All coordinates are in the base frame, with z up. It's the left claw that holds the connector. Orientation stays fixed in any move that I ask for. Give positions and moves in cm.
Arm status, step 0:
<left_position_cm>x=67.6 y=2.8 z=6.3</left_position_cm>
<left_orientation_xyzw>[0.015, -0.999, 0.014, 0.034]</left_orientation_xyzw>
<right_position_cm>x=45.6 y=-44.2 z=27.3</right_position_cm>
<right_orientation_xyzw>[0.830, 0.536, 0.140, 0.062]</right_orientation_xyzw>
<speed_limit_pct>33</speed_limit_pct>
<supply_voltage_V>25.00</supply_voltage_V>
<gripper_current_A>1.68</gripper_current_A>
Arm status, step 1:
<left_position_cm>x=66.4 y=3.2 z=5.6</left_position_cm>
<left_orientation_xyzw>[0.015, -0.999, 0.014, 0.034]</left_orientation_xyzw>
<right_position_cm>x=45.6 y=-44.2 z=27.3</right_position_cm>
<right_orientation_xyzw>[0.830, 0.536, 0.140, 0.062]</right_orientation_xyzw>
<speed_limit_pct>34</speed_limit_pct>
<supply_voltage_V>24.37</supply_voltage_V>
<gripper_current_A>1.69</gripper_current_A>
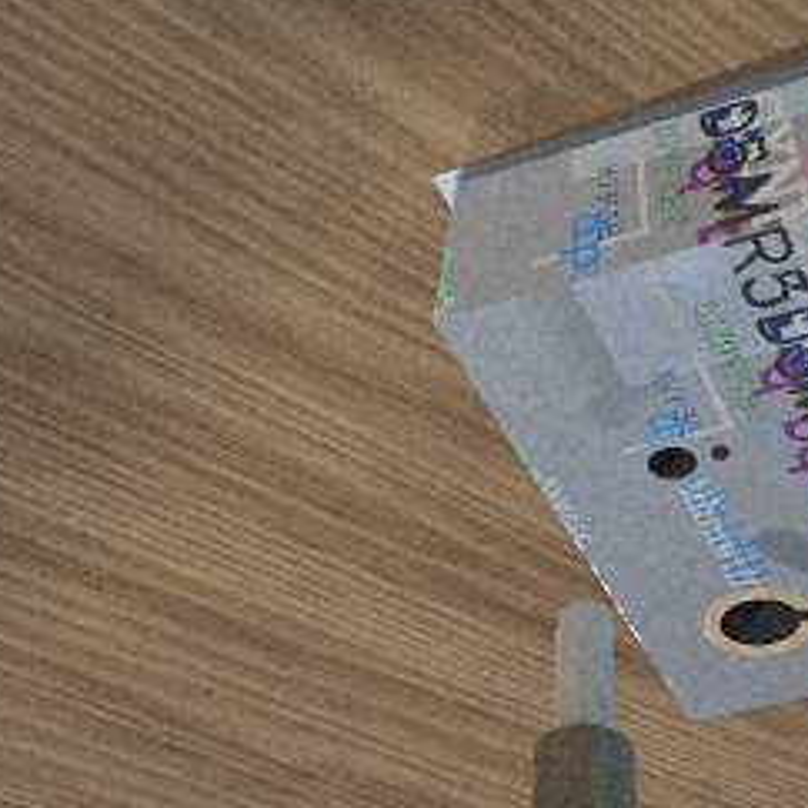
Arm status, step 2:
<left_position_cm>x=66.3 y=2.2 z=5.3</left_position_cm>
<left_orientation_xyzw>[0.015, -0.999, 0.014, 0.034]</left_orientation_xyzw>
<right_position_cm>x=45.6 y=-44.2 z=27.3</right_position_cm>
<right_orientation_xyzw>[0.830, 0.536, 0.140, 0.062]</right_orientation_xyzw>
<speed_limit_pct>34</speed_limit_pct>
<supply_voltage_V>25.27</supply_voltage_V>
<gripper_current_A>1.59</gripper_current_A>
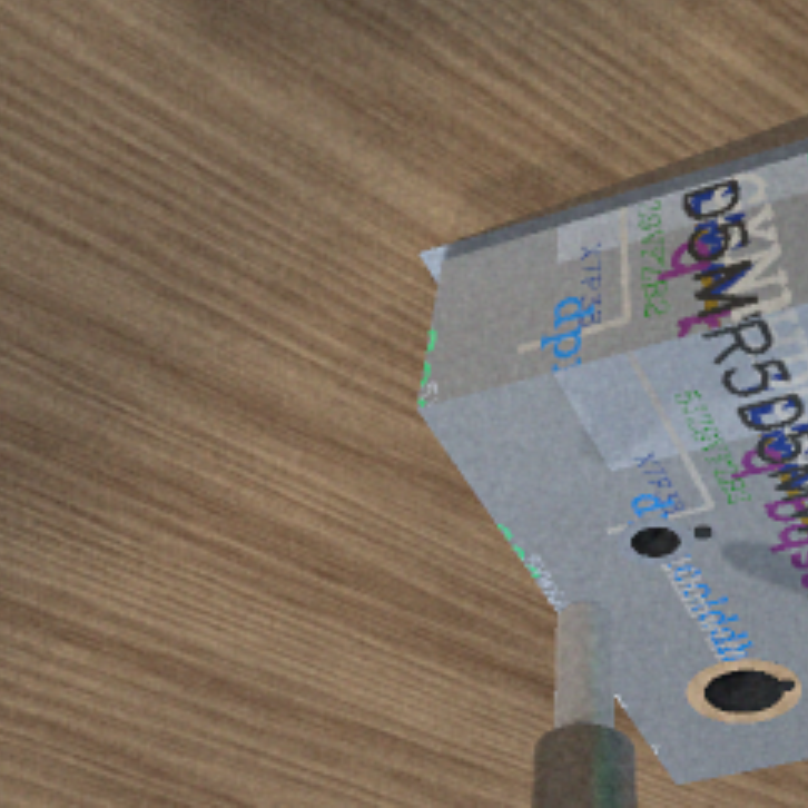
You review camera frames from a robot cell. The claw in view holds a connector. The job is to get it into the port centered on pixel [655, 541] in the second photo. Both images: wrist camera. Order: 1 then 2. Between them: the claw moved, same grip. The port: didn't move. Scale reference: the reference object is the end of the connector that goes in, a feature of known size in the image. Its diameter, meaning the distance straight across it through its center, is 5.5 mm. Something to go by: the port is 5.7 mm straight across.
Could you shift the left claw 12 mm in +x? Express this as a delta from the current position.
x=1.2 y=0.0 z=0.0
